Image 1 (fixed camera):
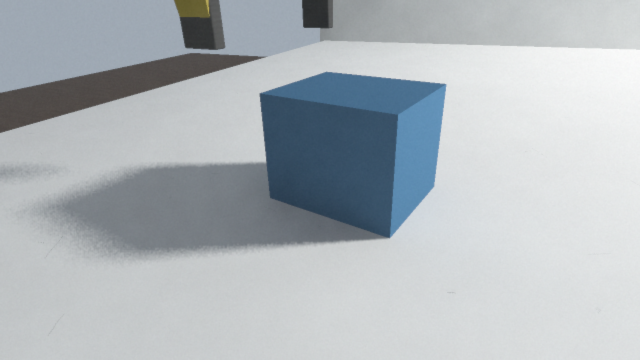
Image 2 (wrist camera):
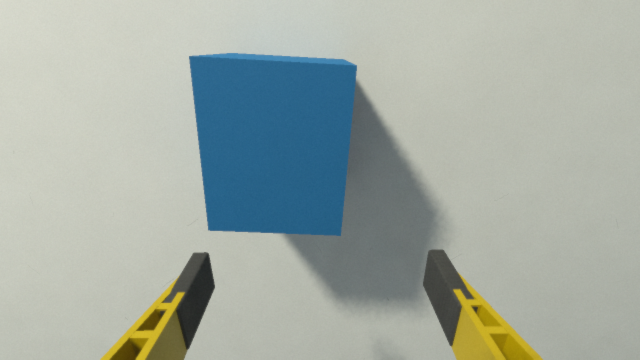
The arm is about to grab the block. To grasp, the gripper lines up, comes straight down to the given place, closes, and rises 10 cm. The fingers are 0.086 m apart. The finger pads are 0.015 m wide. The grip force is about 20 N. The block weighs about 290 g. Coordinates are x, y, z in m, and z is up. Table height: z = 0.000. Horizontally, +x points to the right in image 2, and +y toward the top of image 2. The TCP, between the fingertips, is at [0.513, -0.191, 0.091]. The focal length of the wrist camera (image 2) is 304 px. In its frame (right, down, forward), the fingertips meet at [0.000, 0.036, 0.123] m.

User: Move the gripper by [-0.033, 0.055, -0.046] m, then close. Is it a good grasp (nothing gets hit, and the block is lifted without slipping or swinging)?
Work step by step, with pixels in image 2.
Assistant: Open fingertips: [156, 110] and [338, 109]
Their height above the table: 0.044 m
Way in: a finger hits the block at [350, 137].
Answer: No.
